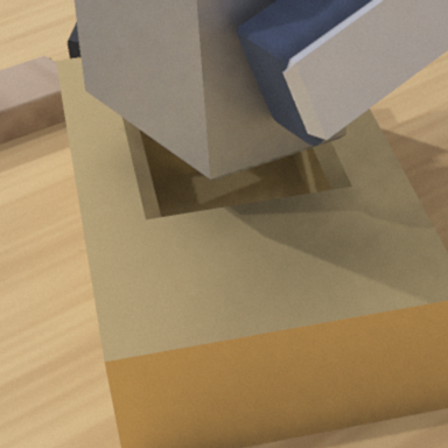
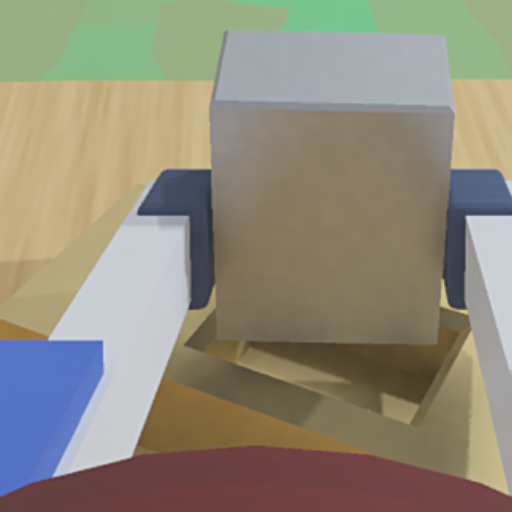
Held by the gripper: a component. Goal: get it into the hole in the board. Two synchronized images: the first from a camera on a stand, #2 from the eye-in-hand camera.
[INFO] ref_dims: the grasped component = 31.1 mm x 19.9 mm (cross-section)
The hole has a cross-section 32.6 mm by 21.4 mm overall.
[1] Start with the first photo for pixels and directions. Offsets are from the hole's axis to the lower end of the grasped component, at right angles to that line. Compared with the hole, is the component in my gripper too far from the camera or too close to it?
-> It's too close to the camera.
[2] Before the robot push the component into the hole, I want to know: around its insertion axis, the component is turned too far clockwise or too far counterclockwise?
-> Too far counterclockwise
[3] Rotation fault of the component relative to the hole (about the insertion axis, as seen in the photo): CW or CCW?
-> CCW
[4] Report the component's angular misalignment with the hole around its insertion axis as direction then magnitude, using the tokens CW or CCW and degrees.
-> CCW 23
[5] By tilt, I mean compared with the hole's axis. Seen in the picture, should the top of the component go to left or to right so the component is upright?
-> left
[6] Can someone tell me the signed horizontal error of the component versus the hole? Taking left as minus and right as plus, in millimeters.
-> -1.5 mm
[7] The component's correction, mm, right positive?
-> 1.5 mm
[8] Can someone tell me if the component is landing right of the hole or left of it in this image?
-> It's landing left of it.
